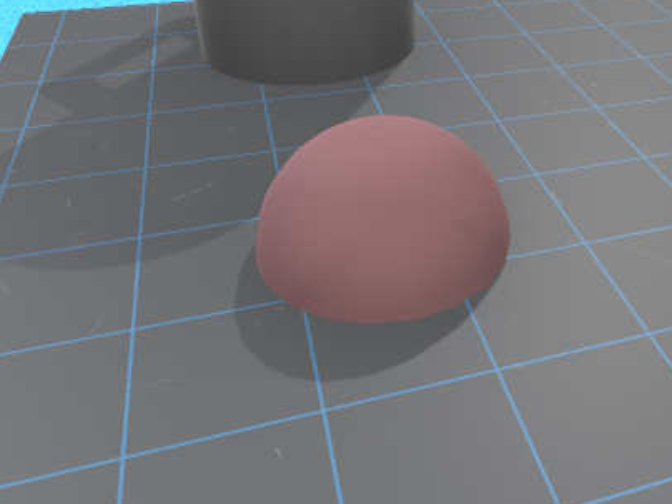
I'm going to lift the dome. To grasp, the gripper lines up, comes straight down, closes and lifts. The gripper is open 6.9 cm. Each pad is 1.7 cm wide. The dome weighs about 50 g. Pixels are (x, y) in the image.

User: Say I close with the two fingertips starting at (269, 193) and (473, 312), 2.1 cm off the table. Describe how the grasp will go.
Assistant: A finger hits the dome on the way in.
